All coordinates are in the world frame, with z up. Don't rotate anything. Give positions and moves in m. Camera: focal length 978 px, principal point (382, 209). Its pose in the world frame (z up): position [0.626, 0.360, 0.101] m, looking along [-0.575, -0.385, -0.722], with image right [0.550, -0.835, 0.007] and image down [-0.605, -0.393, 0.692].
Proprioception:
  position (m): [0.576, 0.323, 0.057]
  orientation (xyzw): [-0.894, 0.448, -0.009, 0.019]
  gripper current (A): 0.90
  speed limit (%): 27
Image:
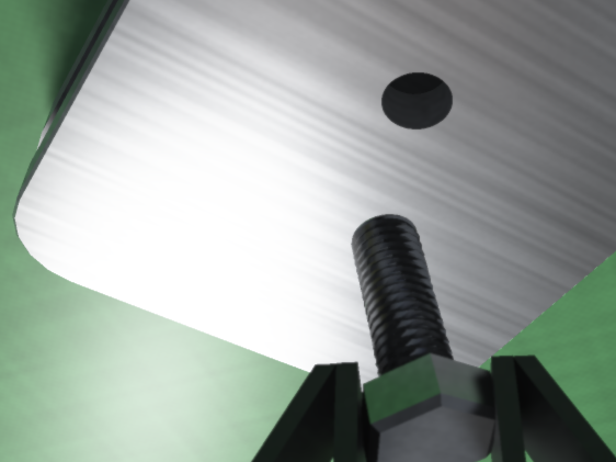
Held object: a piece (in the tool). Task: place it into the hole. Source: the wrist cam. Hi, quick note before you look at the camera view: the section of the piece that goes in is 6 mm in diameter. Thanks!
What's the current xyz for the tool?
[0.576, 0.323, 0.057]
